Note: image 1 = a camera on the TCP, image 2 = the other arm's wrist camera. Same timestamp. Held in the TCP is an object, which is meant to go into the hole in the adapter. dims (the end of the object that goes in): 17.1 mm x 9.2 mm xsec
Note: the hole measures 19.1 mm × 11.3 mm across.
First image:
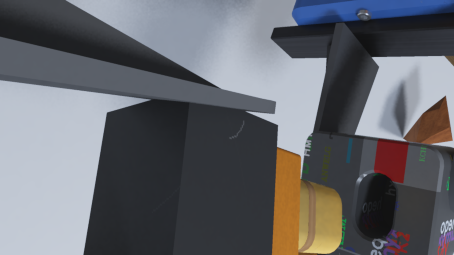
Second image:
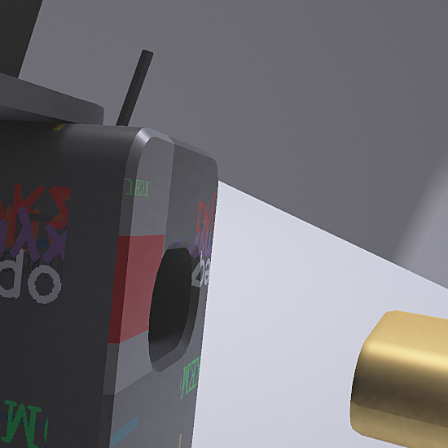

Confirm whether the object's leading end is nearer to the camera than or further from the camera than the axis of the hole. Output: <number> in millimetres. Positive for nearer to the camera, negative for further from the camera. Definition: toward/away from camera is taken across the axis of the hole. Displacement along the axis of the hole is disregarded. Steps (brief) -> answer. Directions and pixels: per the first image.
The first image: tip at (326,219), hole at (373,205)
The second image: tip at (372,368), hole at (177,303)
Let g be the gap along the axis, d the offset away from the first image's camera, and s the offset downward in the first image
s ≈ 1.4 mm
In the first image it looks 12.3 mm out along the axis: 0.43 g + 0.9 d - 0.01 s = 12.3
In the second image it looks 19.2 mm out along the axis: 0.97 g + 0.12 d + 0.19 s = 19.2
Solving: g = 18.9 mm, d = 4.6 mm
=> -4.6

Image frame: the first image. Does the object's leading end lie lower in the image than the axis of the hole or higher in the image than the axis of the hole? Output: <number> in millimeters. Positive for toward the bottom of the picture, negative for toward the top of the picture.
+1.4

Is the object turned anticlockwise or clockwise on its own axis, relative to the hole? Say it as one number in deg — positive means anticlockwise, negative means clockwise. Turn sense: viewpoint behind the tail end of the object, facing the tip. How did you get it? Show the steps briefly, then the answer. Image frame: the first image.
Across its tip, its midline runs from (326,251) to (326,189)
Matched to the hole, that would run from (319,250) to (333,189)
So it's rolled about 14° anticlockwise
=> +14

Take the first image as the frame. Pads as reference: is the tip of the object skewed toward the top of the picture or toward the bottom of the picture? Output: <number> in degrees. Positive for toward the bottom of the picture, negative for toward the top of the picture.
+11

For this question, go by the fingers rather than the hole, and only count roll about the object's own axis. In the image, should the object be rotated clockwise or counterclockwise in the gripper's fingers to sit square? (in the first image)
clockwise

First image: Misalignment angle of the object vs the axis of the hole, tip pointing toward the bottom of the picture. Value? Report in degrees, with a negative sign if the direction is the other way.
+10
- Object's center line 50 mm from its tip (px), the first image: (181,194)
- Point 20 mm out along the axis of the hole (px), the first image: (338,211)
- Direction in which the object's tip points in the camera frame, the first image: [0.68, 0.25, 0.69]
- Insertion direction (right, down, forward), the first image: [0.70, 0.06, 0.71]
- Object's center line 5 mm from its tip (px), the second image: (429,380)
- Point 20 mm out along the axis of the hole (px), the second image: (389,336)
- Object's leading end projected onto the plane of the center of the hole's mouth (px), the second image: (181,335)
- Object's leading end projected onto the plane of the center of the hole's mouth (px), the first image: (360,213)
